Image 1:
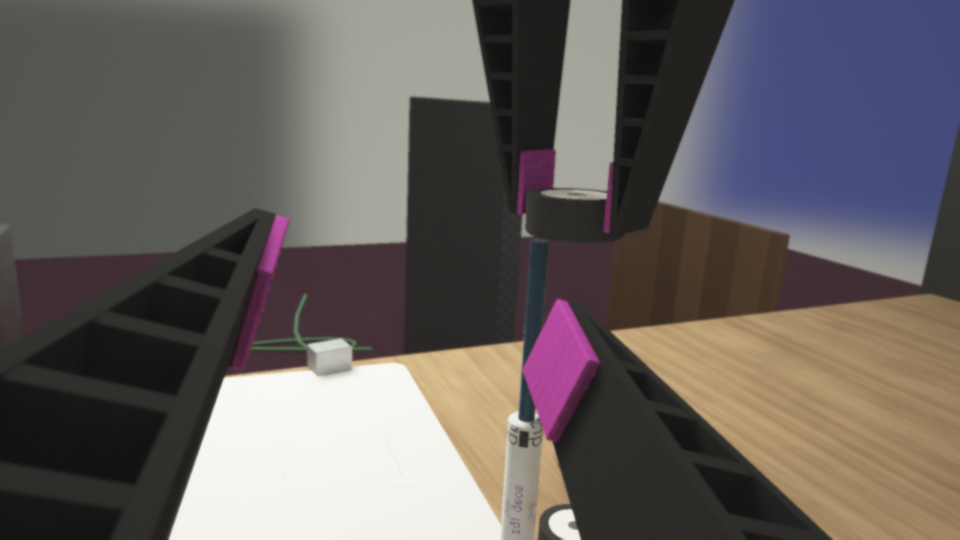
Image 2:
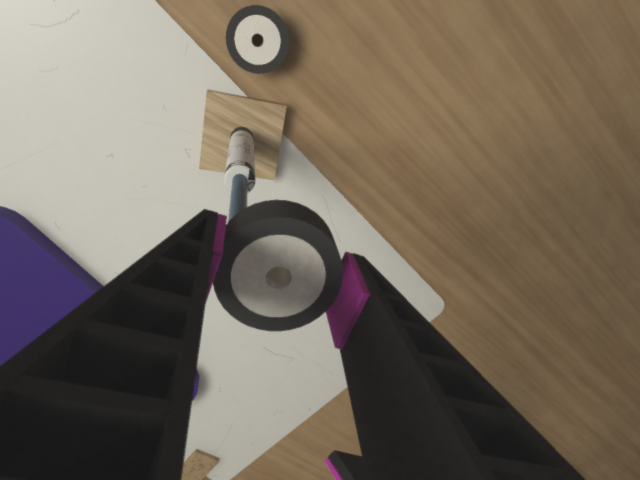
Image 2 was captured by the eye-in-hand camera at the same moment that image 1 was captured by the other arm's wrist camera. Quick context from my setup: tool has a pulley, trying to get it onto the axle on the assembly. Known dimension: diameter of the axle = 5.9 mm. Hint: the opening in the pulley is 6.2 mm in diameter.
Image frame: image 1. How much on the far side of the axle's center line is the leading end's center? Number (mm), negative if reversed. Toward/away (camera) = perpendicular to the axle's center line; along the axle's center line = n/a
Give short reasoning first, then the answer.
Image 1: leading end at (574, 233), axle at (540, 240)
Image 2: leading end at (276, 254), axle at (235, 253)
Let g be the gap along the axis, d the offset away from image 1's camera, and s the offset to the right in image 1
s ≈ 10.5 mm
In image 1 it looks 2.9 mm out along the axis: 0.98 g + 0.21 d - 0.01 s = 2.9
In image 2 it looks -0.2 mm out along the axis: 0.45 g - 0.83 d - 0.34 s = -0.2
Solving: g = 3.5 mm, d = -2.1 mm
Answer: -2.1
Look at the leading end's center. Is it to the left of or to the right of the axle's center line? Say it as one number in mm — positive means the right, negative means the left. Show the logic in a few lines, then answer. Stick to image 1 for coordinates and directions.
Leading end at (574, 233), axle at (540, 240)
Gap along the axis ≈ 3.5 mm
Pushed straight on, it lands at (573, 244)
Its miss has a component of 33.3 px to the right
Scale that way ≈ 3.17 px/mm
Offset = 33.3 / 3.17 = 10.5 mm
Answer: 10.5
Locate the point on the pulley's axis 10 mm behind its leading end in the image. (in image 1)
(576, 202)
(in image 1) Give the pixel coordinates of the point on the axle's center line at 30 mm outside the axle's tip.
(547, 145)
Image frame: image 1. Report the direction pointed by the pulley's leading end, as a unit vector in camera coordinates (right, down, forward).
[-0.03, 0.97, 0.24]
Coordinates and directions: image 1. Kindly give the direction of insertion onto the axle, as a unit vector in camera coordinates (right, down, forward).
[-0.05, 0.97, 0.26]
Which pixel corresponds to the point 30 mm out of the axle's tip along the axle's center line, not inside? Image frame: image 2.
(232, 318)
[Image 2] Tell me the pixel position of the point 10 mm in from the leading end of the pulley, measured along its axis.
(278, 272)
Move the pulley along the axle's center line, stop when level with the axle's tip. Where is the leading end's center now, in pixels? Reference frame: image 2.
(276, 248)
